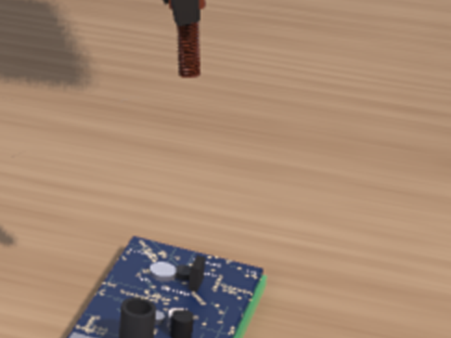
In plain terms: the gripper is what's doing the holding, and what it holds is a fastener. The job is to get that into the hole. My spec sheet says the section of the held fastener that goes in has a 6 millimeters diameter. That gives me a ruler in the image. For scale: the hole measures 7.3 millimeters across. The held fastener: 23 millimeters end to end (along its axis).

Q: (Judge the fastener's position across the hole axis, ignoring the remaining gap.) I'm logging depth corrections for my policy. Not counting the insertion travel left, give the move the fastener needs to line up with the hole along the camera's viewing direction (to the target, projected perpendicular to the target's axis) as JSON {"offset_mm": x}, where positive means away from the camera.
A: {"offset_mm": -3.4}

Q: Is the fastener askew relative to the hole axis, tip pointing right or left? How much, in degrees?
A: Right, 7°

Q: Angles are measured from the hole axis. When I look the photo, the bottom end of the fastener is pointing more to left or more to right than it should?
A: right

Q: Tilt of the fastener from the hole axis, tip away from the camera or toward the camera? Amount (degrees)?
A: Toward, 5°

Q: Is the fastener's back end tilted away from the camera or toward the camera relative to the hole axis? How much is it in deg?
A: Away, 5°
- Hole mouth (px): [138, 307]
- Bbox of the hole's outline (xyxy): [125, 299, 151, 314]
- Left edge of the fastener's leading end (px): [178, 75]
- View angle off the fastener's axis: 71°
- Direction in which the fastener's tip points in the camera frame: [0.08, 0.96, 0.28]
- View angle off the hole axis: 56°
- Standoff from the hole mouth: 71.0 mm
